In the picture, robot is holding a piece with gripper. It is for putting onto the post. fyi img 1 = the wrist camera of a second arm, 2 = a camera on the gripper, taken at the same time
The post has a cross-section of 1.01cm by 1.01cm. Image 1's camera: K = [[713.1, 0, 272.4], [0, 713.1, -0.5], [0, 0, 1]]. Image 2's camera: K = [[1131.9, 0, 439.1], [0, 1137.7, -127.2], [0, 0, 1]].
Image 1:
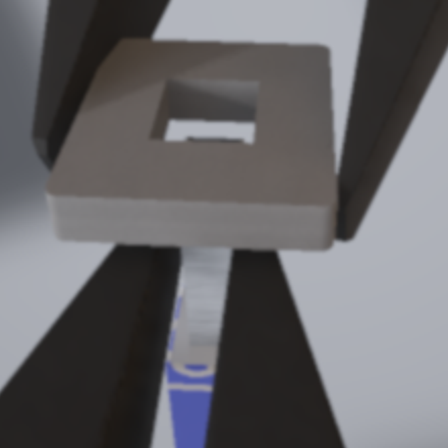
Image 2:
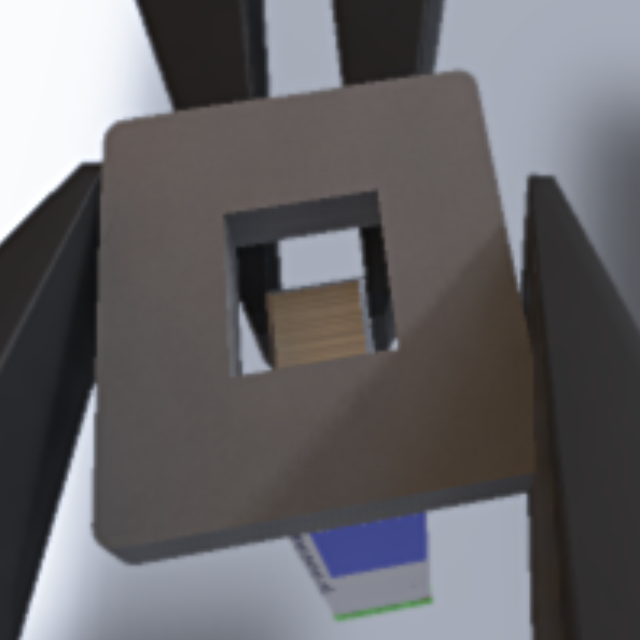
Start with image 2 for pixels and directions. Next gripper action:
It's lined up and straight, so guide it straight on.
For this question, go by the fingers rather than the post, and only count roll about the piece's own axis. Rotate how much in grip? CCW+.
-11°
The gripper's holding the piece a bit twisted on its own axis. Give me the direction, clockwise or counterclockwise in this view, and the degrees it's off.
Counterclockwise, 11°
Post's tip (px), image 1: [210, 155]
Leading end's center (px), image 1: [209, 152]
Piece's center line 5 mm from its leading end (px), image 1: [207, 127]
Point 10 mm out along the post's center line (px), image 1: [208, 106]
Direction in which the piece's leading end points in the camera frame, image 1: [-0.01, 0.87, 0.49]
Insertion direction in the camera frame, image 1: [0.00, 0.87, 0.49]
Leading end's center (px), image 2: [316, 309]
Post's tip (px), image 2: [319, 332]
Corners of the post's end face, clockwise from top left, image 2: [272, 295], [358, 281], [368, 370], [278, 386]
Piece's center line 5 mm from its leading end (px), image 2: [311, 292]
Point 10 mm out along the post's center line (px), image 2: [310, 297]
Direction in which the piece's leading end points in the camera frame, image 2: [0.01, 0.63, 0.78]
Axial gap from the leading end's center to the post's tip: 0.0021 m
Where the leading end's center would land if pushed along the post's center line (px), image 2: [317, 316]
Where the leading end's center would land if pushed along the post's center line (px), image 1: [209, 161]
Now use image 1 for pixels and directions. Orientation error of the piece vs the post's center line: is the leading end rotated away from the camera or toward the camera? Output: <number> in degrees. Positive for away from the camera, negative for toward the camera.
0
